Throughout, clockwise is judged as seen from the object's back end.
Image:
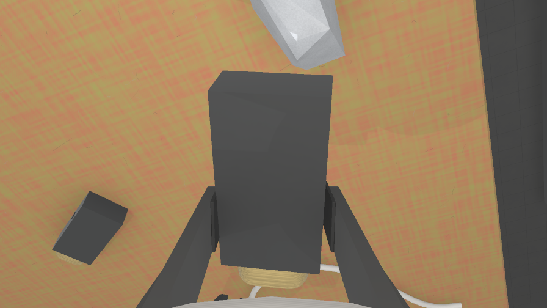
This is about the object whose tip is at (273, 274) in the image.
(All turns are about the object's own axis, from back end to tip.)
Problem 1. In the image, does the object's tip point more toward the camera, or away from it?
Away

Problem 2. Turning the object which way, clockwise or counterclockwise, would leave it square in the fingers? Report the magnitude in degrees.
8 deg counterclockwise

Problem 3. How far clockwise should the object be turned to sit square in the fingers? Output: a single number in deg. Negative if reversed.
-8
